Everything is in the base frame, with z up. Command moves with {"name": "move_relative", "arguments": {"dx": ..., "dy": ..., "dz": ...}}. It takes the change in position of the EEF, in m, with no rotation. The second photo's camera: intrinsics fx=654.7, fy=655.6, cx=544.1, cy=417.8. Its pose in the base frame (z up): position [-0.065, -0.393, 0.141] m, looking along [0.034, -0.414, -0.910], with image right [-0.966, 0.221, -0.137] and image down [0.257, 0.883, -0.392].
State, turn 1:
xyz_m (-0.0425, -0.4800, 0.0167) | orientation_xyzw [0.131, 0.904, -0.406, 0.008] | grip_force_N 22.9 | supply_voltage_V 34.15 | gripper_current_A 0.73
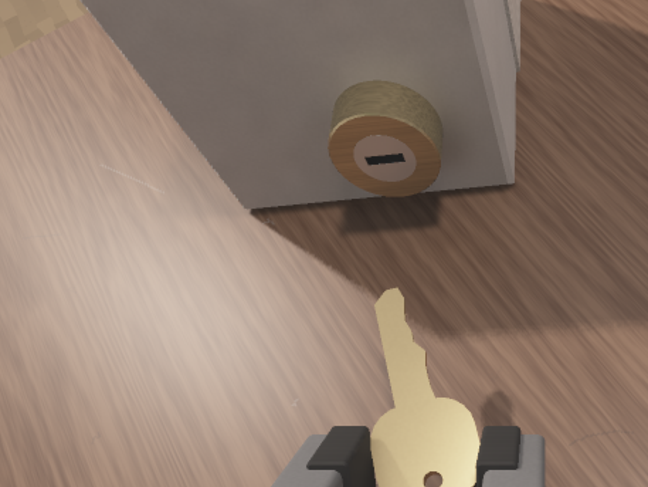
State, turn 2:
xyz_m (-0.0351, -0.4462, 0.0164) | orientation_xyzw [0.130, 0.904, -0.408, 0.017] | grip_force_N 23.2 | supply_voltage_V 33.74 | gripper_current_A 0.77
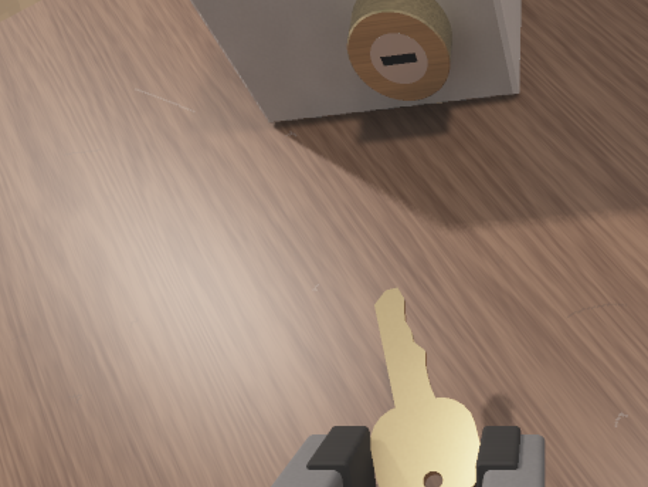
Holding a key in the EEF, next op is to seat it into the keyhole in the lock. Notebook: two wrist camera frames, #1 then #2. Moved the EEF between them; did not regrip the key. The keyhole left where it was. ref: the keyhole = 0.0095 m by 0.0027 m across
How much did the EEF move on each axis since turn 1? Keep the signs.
(0.0074, 0.0338, -0.0003)
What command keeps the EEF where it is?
{"name": "move_relative", "arguments": {"dx": 0.0000, "dy": 0.0000, "dz": 0.0000}}
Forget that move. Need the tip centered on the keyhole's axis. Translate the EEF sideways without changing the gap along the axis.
{"name": "move_relative", "arguments": {"dx": 0.0038, "dy": -0.0009, "dz": 0.0030}}
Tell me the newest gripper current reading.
0.77 A
